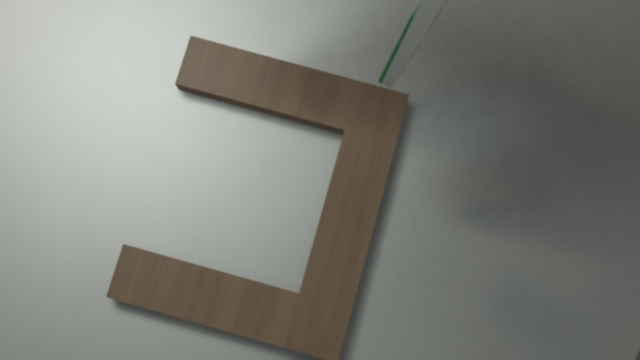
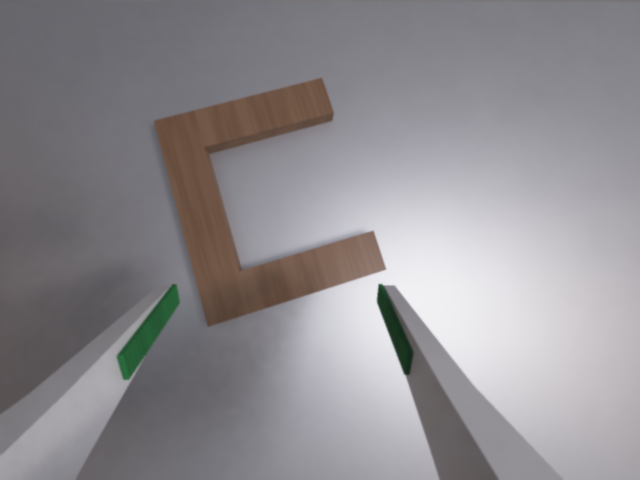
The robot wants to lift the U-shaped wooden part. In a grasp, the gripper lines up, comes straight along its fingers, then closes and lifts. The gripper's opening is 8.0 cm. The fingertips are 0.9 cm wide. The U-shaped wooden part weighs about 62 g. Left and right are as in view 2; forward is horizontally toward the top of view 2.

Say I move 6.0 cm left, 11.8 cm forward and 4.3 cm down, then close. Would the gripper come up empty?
Yes
